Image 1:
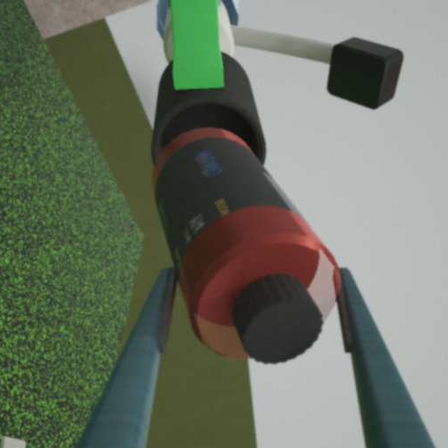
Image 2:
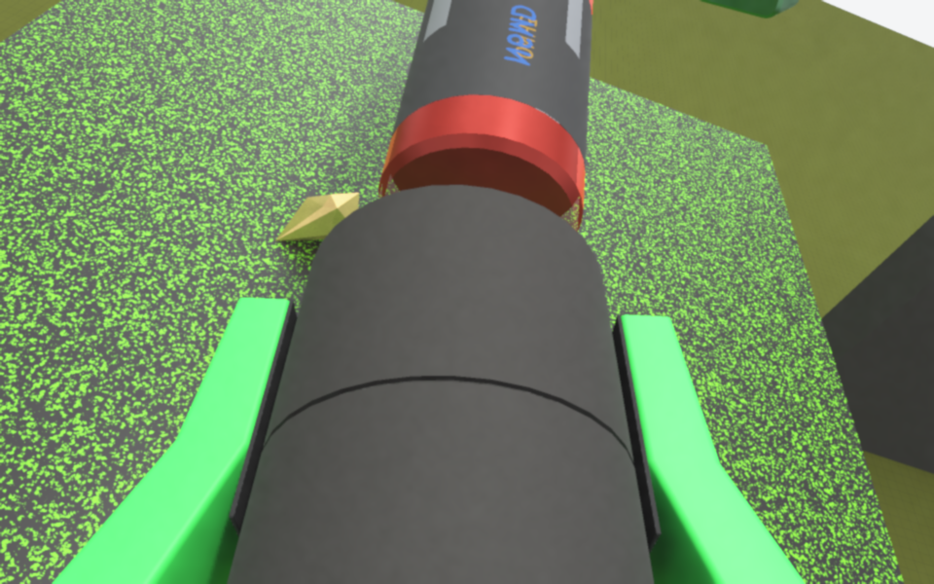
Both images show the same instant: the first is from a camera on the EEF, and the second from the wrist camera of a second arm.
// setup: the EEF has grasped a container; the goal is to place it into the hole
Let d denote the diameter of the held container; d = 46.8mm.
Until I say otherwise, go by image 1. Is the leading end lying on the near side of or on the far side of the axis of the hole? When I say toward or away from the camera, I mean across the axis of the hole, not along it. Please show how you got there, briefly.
Image 1: leading end at [205, 178], hole at [209, 154]
Image 2: leading end at [478, 216], hole at [456, 303]
Let g be the gap along the axis, d the offset away from image 1's camera, and s the offset to the right in image 1
s ≈ -2.7 mm
In image 1 it looks 10.4 mm out along the axis: 0.47 g + 0.88 d + 0.01 s = 10.4
In image 2 it looks 19.8 mm out along the axis: 0.73 g - 0.01 d + 0.69 s = 19.8
Solving: g = 29.6 mm, d = -4.0 mm
Answer: Near side

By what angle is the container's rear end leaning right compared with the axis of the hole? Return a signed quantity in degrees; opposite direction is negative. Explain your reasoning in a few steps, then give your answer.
Leading end at [205, 178]
50 mm back along its center line: [234, 237]
If it were straight, that would be at [208, 252]
The difference has a component of 26.9 px right
At about 2.81 px/mm, that's 26.9 / 2.81 = 9.6 mm
Its rear end leans asin(9.6 / 50) = 11° that way, so its leading end points left
Answer: 11

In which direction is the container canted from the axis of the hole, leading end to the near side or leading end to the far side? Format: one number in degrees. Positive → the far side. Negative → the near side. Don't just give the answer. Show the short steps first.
Leading end at [205, 178]
50 mm back along its center line: [234, 237]
If it were straight, that would be at [208, 252]
The difference has a component of 11.1 px to the near side
At about 2.19 px/mm, that's 11.1 / 2.19 = 5.1 mm
Its rear end leans asin(5.1 / 50) = 6° that way, so its leading end points to the far side
Answer: 6
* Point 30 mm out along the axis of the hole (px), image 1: [211, 187]
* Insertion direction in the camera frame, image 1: [-0.11, -0.67, 0.74]
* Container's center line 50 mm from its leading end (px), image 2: [500, 72]
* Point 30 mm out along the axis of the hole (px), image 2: [460, 205]
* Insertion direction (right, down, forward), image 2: [-0.02, 0.72, -0.70]
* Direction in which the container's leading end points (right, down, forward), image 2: [-0.13, 0.83, -0.54]
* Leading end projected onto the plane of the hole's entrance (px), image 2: [476, 313]
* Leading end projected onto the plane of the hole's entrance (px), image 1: [203, 146]

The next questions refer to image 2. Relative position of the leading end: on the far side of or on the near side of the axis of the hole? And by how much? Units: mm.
Far side, 2.7 mm

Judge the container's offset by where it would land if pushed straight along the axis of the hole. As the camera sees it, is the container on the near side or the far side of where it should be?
the far side
